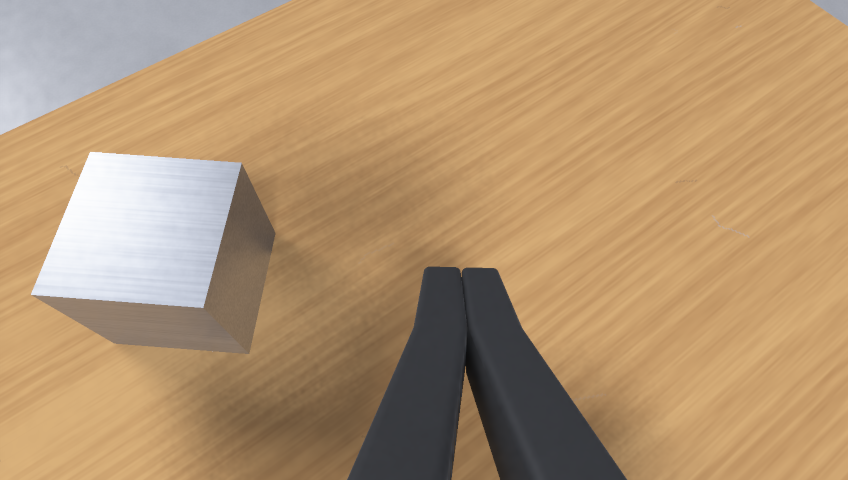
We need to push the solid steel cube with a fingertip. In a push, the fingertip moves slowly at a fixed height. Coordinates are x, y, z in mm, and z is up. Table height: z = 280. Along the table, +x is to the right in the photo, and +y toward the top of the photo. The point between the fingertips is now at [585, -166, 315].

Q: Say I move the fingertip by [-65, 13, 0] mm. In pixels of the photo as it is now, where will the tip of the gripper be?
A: [196, 239]

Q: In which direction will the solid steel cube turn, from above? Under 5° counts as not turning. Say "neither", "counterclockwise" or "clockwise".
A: neither

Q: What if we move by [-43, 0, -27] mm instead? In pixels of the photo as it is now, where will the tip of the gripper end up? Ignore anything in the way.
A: [298, 325]
